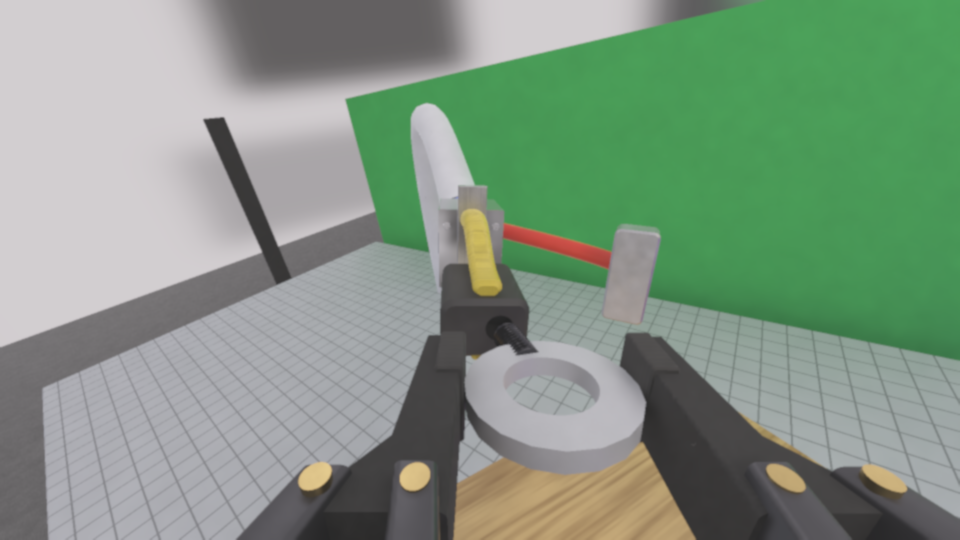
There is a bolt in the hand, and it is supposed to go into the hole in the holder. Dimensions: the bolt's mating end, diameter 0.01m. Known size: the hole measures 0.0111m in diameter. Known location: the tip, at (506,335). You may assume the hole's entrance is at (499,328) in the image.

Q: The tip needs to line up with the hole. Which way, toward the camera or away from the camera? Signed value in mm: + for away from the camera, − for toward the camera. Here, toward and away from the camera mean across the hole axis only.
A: +3.4
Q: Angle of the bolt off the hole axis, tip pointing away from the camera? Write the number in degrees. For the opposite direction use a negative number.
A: +1
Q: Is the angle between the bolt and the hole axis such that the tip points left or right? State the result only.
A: Left
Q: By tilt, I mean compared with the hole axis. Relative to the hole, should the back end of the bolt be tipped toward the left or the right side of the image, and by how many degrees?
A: Toward the left side, 11 degrees
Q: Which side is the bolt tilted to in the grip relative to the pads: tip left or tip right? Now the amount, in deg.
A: 15° left
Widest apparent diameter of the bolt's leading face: 27 px
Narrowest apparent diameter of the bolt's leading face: 23 px
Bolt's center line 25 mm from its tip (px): (536,375)
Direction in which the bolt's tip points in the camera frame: [-0.27, -0.27, 0.93]
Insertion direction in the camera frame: [-0.09, -0.34, 0.94]
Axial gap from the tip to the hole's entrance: 11.3 mm
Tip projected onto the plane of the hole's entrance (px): (501,319)
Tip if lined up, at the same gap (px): (504,344)
